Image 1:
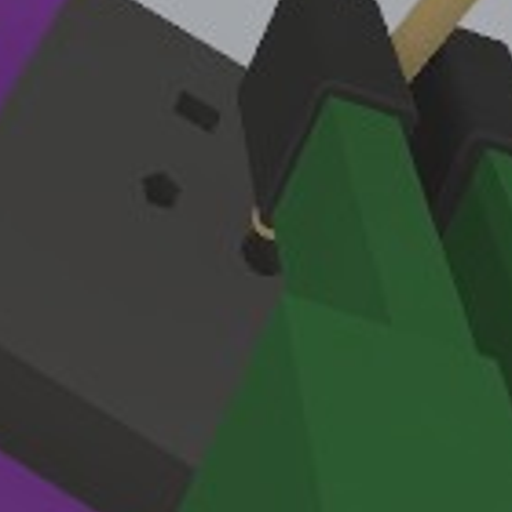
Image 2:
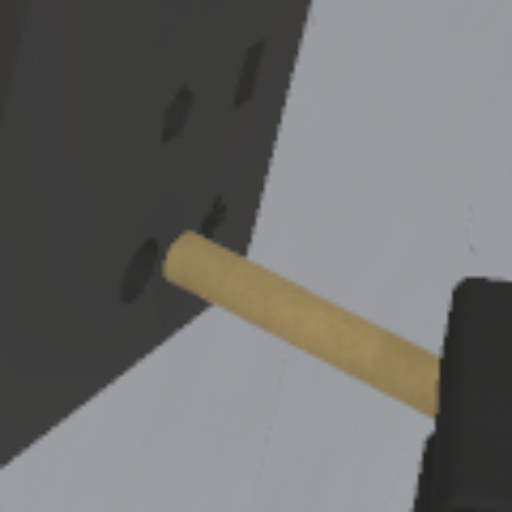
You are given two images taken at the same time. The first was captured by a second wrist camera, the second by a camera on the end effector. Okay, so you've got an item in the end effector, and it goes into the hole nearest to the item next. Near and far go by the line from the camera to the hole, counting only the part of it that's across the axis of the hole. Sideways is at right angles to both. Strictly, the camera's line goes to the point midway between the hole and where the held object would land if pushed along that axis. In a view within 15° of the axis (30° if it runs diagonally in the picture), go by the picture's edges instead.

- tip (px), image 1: (269, 220)
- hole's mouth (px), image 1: (263, 253)
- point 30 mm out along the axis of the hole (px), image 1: (372, 108)
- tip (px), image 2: (181, 256)
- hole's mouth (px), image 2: (139, 271)
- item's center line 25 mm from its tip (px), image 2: (423, 381)
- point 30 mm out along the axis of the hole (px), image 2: (464, 406)
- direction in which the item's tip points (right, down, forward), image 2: [-0.85, -0.31, 0.43]
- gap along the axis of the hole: 0.0021 m
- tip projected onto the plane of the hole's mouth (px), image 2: (159, 247)
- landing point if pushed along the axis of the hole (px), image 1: (262, 229)
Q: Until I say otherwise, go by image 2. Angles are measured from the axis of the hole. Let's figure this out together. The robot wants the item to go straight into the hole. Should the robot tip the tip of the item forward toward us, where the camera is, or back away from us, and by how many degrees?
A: Forward toward us, 10 degrees.
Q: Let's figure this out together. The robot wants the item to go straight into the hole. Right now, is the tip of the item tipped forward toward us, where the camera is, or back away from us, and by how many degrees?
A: Back away from us, 10 degrees.
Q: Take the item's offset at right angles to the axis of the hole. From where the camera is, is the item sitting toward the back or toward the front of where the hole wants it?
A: back
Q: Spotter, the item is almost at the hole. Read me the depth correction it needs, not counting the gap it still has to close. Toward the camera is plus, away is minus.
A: +2.1 mm
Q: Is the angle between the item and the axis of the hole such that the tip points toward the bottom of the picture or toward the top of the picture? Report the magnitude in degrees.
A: up, 4°
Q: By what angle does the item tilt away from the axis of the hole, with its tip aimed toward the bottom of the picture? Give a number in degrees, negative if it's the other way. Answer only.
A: -4
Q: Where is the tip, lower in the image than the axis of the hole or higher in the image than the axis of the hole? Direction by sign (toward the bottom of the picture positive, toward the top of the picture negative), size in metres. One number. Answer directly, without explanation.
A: -0.0024
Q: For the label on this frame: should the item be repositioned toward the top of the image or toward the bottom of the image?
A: Bottom
